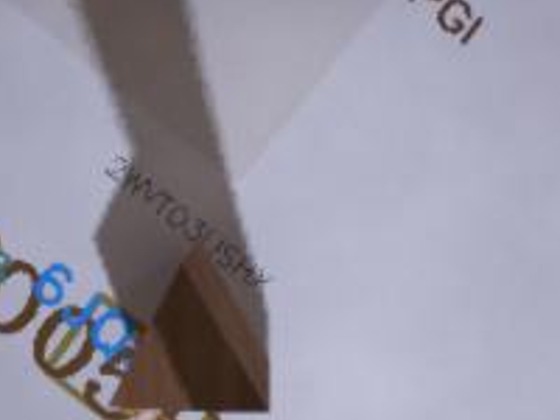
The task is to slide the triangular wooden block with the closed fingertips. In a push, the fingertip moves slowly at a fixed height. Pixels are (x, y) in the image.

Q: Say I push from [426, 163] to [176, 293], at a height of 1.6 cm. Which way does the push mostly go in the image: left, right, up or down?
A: left

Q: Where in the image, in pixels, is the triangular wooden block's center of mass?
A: [194, 340]

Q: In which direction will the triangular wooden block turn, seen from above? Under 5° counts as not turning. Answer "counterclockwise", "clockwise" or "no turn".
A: counterclockwise
